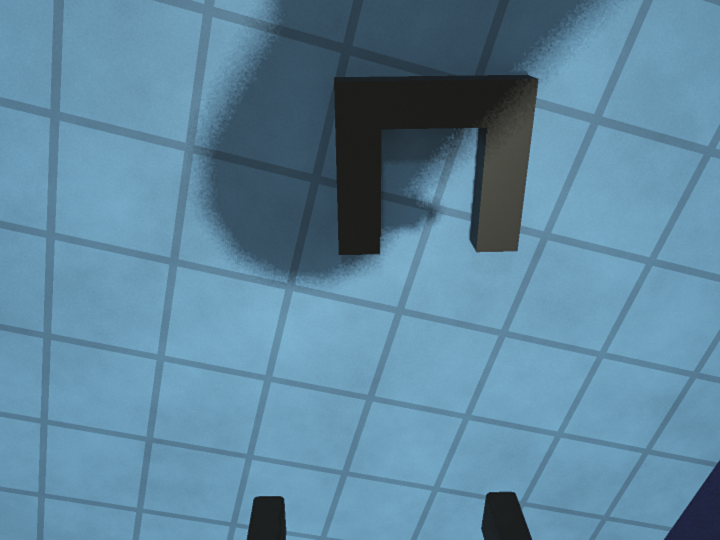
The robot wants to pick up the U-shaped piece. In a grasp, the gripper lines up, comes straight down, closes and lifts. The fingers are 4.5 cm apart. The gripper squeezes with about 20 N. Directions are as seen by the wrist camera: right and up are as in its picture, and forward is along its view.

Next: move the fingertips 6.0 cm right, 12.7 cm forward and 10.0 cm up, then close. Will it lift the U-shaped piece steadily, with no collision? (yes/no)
yes

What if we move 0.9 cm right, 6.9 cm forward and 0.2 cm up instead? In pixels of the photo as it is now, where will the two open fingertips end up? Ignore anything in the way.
(336, 422) and (464, 420)

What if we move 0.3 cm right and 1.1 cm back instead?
(294, 535) and (509, 531)
